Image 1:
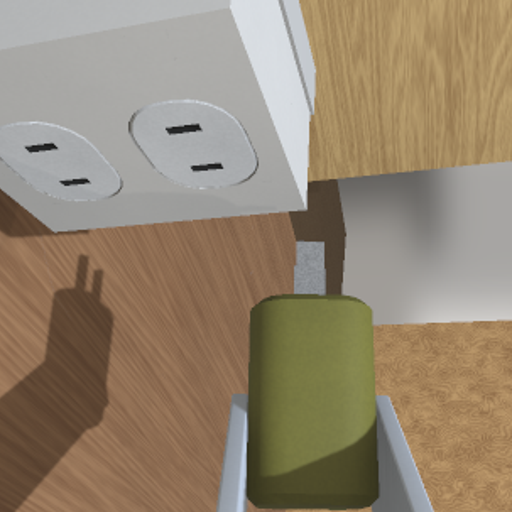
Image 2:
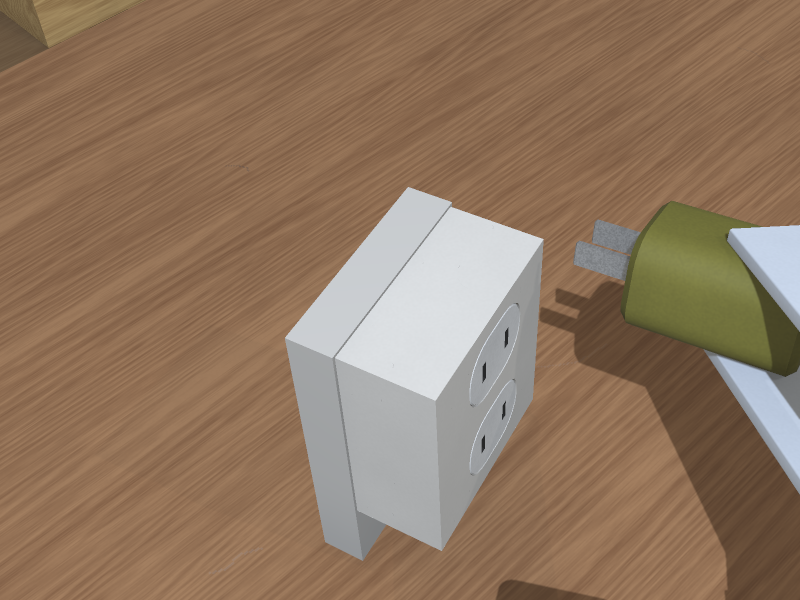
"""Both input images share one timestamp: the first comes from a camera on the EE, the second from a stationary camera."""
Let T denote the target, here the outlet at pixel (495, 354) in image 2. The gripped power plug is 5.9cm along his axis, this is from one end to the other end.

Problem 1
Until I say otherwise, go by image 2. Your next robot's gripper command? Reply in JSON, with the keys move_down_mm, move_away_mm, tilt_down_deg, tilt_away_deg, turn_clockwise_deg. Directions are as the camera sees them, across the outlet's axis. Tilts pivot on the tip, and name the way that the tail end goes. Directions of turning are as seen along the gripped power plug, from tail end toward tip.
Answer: {"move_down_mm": 34.9, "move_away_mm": -6.7, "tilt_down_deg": 2, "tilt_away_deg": 2, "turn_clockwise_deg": -15}
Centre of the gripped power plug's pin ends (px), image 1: (308, 254)
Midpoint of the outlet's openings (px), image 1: (195, 149)
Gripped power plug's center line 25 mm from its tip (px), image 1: (309, 355)
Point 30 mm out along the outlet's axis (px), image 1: (182, 287)
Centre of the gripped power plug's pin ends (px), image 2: (584, 241)
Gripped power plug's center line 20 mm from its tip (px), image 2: (659, 264)
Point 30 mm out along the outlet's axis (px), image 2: (606, 398)
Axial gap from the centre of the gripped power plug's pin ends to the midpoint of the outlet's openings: 10 mm
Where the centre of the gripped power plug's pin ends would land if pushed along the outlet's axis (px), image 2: (550, 229)
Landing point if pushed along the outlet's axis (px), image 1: (309, 218)
